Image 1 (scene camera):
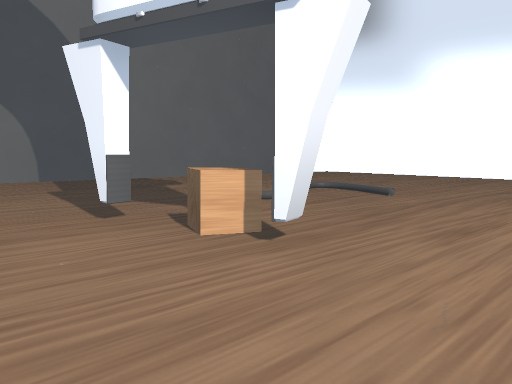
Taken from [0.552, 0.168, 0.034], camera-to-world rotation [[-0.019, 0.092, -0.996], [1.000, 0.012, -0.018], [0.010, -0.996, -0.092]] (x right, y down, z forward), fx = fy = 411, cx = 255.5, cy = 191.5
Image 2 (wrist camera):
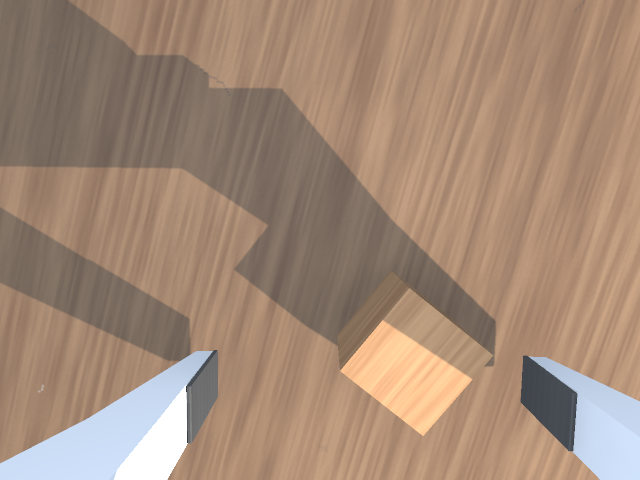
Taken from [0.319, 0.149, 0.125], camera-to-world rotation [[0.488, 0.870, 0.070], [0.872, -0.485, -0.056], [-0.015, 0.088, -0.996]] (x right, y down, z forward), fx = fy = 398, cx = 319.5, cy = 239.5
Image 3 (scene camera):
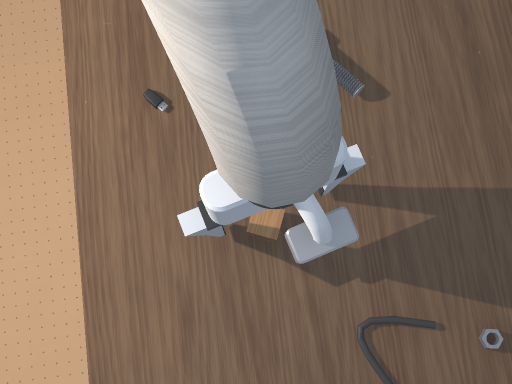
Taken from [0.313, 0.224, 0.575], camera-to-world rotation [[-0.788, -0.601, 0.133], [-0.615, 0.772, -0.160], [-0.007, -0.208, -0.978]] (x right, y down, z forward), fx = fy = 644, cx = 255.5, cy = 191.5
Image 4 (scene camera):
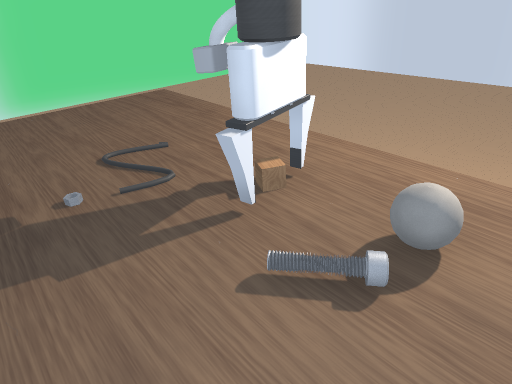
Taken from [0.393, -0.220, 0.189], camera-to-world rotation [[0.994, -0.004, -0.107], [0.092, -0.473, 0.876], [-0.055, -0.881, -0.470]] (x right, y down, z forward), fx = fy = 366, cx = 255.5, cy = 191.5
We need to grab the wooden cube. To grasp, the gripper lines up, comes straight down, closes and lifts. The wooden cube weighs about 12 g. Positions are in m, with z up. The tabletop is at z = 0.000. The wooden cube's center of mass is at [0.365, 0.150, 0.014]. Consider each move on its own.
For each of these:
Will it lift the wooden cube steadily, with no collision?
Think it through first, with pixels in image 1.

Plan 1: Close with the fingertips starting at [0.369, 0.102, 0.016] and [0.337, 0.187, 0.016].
Open fingertips: [115, 191] and [298, 188]
Their height above the table: 0.016 m
Way in: clear.
The fingers overlap it by 0.011 m from their tips.
Width at the pads: 0.027 m
Once gripped, the pads press on it head-on.
Weight: about 12 g
Center of mass: [222, 198], 0.012 m horizontally from the middle of where it's gripped
The pads can hold that.
Answer: Yes

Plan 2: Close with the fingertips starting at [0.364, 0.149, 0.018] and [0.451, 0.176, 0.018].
Open fingertips: [222, 188] and [294, 219]
Their height above the table: 0.018 m
Way in: a finger hits the wooden cube at [206, 169].
Answer: No

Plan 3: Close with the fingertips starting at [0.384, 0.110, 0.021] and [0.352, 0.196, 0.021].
Open fingertips: [123, 185] and [319, 182]
Their height above the table: 0.021 m
Way in: clear.
The fingers overlap it by 0.007 m from their tips.
Width at the pads: 0.027 m
Once gripped, the pads press on it head-on.
Weight: about 12 g
Center of mass: [222, 198], 0.004 m horizontally from the middle of where it's gripped
The pads can hold that.
Answer: Yes

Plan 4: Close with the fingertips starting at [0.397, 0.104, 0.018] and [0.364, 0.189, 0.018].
Open fingertips: [94, 195] and [307, 190]
Their height above the table: 0.018 m
Way in: clear.
The fingers overlap it by 0.010 m from their tips.
Width at the pads: 0.027 m
Once gripped, the pads press on it head-on.
Weight: about 12 g
Center of mass: [222, 198], 0.011 m horizontally from the middle of where it's gripped
The pads can hold that.
Answer: Yes

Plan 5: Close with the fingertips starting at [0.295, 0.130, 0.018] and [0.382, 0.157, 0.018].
Open fingertips: [202, 179] and [235, 193]
Their height above the table: 0.018 m
Way in: clear.
The fingers overlap it by 0.010 m from their tips.
Width at the pads: 0.027 m
Once gripped, the pads press on it head-on.
Weight: about 12 g
Center of mass: [222, 198], 0.002 m horizontally from the middle of where it's gripped
The pads can hold that.
Answer: Yes

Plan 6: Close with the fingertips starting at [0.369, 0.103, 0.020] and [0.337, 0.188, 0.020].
Open fingertips: [118, 184] and [301, 181]
Their height above the table: 0.020 m
Way in: clear.
The fingers overlap it by 0.007 m from their tips.
Width at the pads: 0.027 m
Once gripped, the pads press on it head-on.
Weight: about 12 g
Center of mass: [222, 198], 0.011 m horizontally from the middle of where it's gripped
The pads can hold that.
Answer: Yes

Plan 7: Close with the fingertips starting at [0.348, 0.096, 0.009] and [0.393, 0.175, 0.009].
Open fingertips: [120, 202] and [280, 218]
Their height above the table: 0.009 m
Way in: clear.
The fingers overlap it by 0.018 m from their tips.
They meet a corner or a slope.
That's too steep for friction to hold.
Answer: No

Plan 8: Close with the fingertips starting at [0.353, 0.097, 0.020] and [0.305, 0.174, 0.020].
Open fingertips: [118, 182] and [273, 178]
Their height above the table: 0.020 m
Way in: clear.
Between the pads: nothing. They close 0.015 m to the side of it.
Answer: No
